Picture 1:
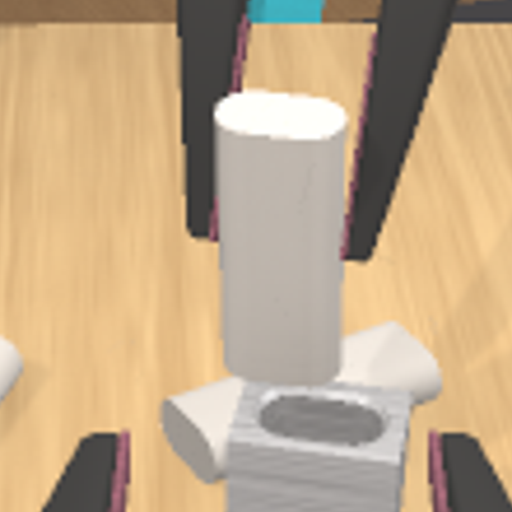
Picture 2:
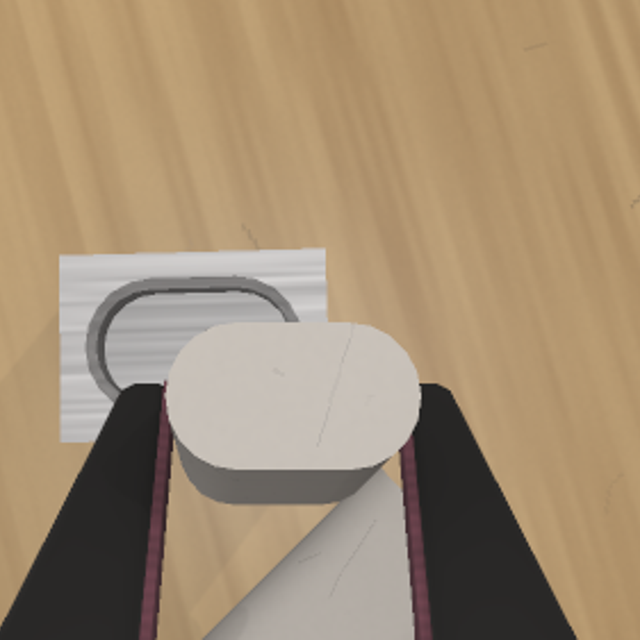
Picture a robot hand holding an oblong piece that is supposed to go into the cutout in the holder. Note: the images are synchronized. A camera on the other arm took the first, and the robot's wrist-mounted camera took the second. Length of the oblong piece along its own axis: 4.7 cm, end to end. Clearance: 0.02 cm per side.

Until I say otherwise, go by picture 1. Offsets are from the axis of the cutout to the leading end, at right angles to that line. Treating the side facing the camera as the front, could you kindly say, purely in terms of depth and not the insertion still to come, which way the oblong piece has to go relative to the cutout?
Toward the front

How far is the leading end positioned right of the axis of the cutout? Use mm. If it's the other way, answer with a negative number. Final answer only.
-6.6

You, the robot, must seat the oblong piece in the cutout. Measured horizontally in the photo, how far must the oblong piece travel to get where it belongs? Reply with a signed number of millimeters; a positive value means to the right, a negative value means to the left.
+6.6 mm

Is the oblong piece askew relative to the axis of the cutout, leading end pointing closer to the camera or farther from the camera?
farther

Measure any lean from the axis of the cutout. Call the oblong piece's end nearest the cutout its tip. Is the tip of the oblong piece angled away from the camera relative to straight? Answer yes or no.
yes

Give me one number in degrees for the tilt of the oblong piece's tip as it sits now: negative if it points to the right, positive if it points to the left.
-2°

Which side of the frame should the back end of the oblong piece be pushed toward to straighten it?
Right

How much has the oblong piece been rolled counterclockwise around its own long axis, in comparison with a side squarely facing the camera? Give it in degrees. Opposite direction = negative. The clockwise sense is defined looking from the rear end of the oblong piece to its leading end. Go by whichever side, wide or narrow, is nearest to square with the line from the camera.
-12
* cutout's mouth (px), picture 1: (321, 415)
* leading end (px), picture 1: (282, 361)
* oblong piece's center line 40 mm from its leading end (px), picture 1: (280, 156)
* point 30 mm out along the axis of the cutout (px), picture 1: (332, 253)
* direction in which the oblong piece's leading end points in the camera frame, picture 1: [0.01, 0.83, 0.56]
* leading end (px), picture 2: (278, 447)
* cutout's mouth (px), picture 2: (194, 344)
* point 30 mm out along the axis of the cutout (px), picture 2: (179, 334)
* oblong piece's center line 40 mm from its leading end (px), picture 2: (290, 405)
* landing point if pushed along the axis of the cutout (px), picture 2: (278, 446)
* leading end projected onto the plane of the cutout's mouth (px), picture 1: (281, 370)

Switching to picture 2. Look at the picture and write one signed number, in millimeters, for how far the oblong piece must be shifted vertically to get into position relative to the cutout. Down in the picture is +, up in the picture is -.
-9.8 mm

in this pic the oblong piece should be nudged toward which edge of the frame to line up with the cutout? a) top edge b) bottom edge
a

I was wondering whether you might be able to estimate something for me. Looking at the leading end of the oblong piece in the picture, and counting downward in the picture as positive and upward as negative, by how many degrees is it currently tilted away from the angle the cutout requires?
+6°

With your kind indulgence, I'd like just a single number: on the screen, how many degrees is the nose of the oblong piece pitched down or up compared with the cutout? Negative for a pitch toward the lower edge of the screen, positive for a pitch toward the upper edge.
-6°

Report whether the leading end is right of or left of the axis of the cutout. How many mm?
right, 8.3 mm
